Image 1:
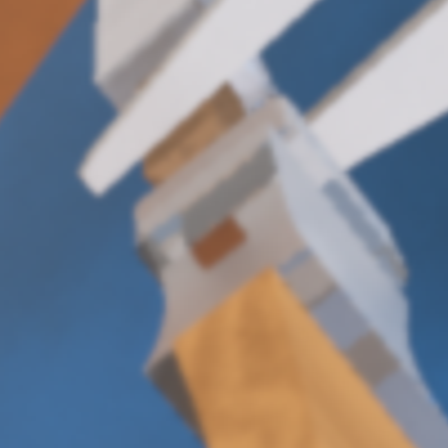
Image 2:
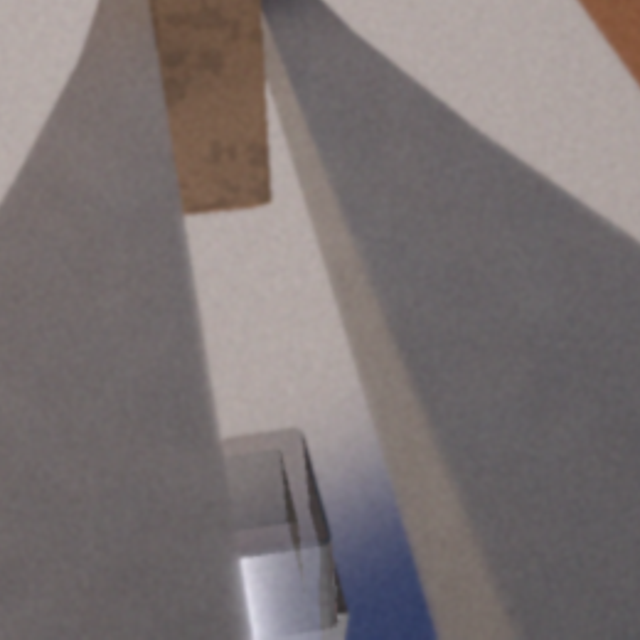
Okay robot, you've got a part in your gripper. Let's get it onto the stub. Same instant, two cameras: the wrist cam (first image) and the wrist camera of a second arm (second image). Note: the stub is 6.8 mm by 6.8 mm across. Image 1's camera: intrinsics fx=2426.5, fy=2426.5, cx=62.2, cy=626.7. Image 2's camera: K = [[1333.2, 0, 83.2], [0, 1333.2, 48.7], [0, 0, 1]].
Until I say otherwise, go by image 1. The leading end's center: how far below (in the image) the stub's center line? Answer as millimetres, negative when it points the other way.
-1.8
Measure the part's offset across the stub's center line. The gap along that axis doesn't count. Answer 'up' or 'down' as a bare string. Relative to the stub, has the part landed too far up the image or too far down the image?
up
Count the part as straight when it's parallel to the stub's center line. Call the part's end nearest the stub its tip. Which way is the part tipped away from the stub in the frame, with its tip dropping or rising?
rising
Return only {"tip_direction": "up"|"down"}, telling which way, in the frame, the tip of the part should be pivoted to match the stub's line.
{"tip_direction": "down"}
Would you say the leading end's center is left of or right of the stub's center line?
right
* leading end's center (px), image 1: (261, 222)
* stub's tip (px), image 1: (210, 182)
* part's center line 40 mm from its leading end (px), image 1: (312, 413)
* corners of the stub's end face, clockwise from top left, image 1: (168, 179), (213, 140), (252, 185), (206, 224)
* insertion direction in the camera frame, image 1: [0.02, -0.33, 0.94]
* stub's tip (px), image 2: (217, 193)
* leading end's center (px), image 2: (243, 491)
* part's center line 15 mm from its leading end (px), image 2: (258, 608)
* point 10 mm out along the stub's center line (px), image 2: (226, 301)
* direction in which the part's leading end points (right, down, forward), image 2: [-0.15, -0.84, -0.53]
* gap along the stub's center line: 27.1 mm
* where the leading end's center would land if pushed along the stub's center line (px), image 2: (221, 217)
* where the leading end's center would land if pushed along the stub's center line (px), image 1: (239, 156)
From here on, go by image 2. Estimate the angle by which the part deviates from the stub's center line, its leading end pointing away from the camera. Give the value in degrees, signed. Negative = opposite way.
-1.9
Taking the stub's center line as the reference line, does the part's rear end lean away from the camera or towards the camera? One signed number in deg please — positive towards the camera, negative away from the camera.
-1.9
